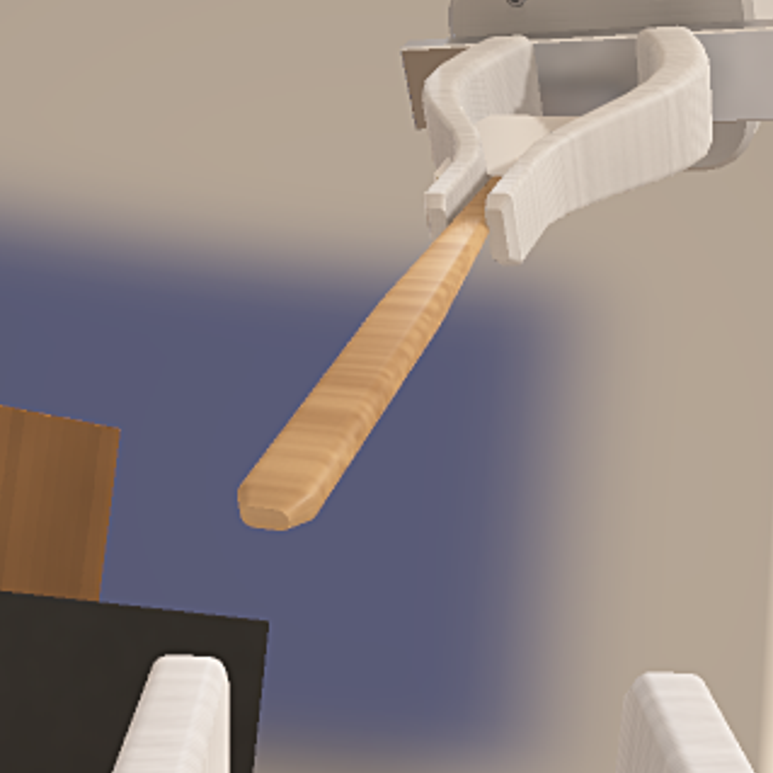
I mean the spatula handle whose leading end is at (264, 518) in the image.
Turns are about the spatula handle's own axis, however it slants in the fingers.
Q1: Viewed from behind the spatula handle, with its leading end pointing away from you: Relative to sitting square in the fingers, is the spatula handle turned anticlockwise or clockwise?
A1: Anticlockwise
